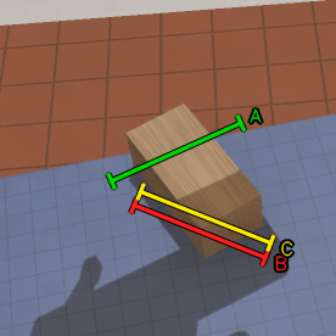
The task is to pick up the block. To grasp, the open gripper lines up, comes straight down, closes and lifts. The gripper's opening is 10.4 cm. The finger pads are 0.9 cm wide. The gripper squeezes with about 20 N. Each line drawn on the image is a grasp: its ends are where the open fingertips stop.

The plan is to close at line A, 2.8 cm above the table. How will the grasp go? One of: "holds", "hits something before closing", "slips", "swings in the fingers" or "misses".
holds
